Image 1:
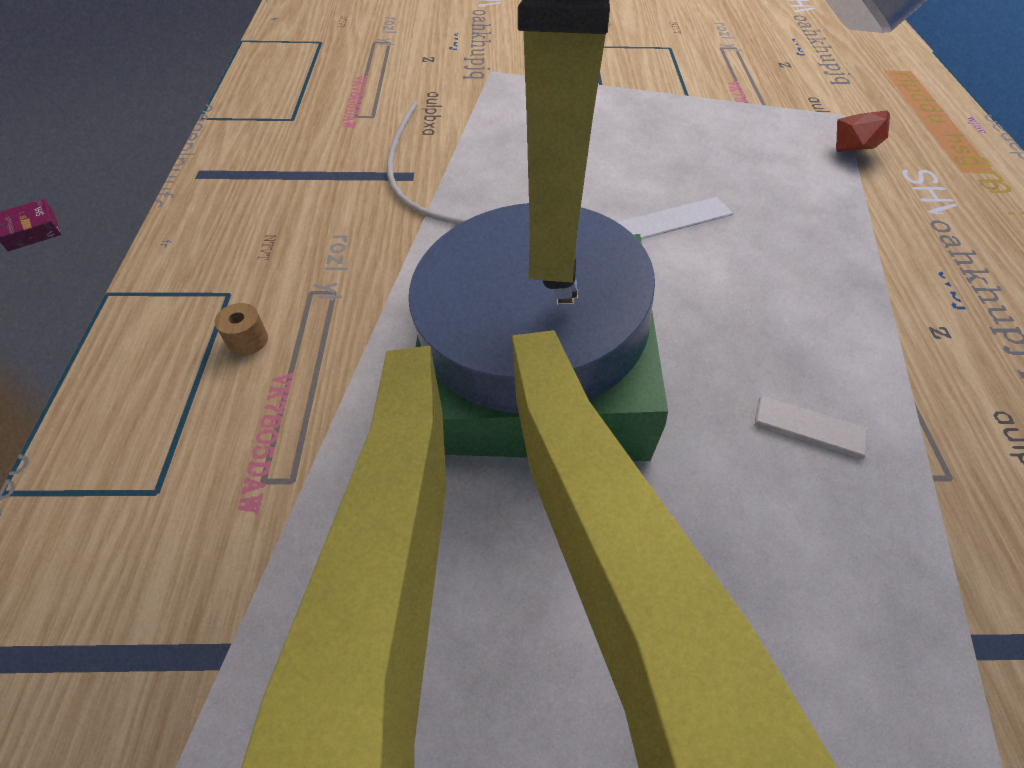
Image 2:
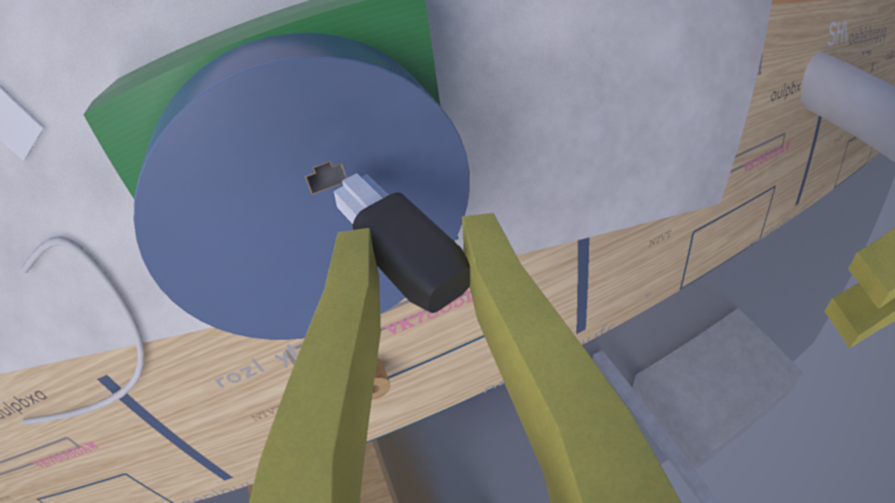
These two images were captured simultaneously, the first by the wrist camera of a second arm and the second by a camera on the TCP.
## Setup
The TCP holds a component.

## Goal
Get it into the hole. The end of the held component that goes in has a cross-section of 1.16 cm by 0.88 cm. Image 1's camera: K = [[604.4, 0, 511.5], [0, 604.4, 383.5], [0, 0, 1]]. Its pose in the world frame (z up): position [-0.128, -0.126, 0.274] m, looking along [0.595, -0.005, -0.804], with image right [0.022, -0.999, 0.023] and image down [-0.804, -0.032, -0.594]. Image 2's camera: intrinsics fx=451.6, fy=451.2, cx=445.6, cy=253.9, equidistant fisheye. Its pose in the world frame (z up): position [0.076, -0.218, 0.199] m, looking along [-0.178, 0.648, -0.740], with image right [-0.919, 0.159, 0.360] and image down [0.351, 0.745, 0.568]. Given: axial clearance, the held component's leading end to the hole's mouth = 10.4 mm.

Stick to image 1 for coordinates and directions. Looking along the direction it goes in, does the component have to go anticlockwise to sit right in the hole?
Yes
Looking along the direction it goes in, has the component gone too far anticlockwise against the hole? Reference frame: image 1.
No
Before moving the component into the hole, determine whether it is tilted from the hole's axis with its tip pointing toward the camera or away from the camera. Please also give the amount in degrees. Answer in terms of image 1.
17° away
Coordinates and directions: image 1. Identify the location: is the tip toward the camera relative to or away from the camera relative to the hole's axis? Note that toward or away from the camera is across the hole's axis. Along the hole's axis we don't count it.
Toward
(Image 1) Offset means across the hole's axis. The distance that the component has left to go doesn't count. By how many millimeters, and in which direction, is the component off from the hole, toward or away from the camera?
6.0 mm toward the camera
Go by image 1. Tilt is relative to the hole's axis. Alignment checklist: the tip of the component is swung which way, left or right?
right
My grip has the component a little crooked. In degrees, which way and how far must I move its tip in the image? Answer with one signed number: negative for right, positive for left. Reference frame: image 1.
7°
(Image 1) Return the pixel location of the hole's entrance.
(564, 294)
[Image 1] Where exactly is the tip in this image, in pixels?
(564, 287)
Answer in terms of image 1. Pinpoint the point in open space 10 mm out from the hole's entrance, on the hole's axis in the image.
(564, 278)
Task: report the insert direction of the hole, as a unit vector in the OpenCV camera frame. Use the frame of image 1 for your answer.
[0.10, 0.59, 0.80]
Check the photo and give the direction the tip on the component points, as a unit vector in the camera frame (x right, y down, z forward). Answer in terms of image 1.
[0.23, 0.33, 0.92]
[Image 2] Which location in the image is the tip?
(351, 190)
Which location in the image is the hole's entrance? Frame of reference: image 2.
(326, 178)
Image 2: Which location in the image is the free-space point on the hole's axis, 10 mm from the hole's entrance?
(332, 196)
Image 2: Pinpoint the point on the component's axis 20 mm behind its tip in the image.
(389, 228)
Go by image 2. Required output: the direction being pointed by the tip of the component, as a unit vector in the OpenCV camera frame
[-0.64, -0.61, 0.48]
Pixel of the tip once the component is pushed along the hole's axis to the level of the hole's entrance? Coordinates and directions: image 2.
(344, 172)
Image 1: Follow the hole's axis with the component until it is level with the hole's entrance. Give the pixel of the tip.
(565, 303)
